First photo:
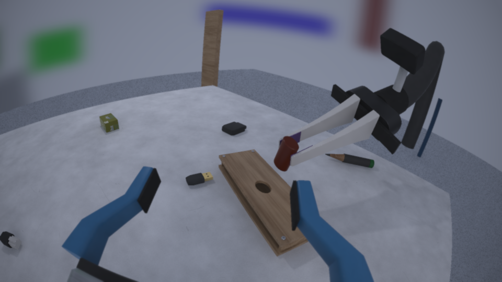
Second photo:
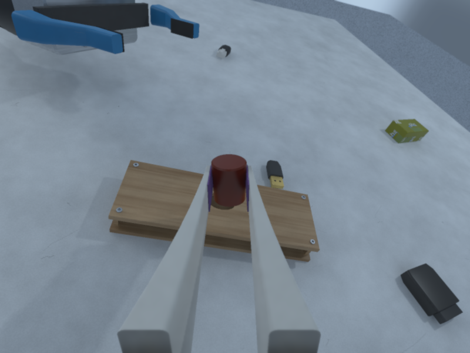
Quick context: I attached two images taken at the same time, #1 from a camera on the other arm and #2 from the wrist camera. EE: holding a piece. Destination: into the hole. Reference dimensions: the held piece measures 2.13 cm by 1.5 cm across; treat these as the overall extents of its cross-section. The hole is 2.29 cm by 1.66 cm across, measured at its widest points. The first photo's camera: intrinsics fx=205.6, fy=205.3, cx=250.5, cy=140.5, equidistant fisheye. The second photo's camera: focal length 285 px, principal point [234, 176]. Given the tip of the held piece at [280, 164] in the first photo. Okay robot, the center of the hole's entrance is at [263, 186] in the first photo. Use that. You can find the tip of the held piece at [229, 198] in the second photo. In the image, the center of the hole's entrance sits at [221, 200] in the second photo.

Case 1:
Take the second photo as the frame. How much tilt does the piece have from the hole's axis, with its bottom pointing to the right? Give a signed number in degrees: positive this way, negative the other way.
15
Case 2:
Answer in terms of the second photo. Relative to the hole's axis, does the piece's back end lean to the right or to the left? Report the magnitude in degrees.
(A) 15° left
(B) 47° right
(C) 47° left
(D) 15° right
A
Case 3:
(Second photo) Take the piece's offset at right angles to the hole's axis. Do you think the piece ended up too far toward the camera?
Yes
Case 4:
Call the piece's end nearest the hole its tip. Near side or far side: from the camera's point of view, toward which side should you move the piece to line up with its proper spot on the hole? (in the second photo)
Far side
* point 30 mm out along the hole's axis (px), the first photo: [267, 164]
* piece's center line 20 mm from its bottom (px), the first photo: [286, 152]
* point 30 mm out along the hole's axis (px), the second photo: [231, 174]
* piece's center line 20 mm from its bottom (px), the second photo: [229, 178]
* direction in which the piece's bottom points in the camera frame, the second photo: [0.00, 0.70, 0.72]
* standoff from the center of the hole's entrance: 25.7 mm
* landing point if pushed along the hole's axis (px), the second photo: [221, 220]
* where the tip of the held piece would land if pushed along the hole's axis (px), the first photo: [276, 182]
